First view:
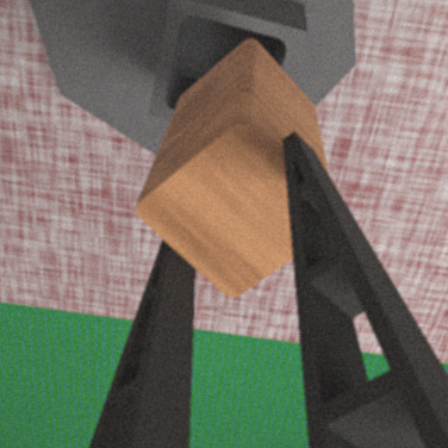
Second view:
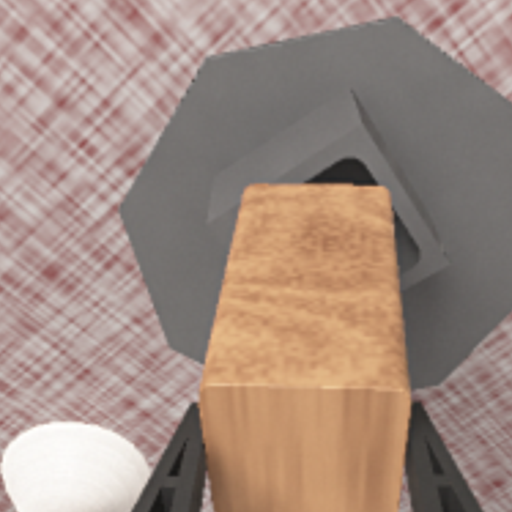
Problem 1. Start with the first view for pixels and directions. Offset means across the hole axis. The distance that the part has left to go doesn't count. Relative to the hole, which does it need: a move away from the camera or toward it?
toward

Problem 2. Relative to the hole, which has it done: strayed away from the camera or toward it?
away

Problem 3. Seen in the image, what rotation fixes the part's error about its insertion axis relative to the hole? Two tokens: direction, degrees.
anticlockwise 33.2

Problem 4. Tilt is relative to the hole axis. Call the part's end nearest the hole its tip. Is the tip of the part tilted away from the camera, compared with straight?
Yes

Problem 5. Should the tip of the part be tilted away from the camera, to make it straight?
No

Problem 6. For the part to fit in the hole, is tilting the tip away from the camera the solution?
No

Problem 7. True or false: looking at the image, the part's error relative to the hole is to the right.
True

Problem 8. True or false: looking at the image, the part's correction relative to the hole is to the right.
False
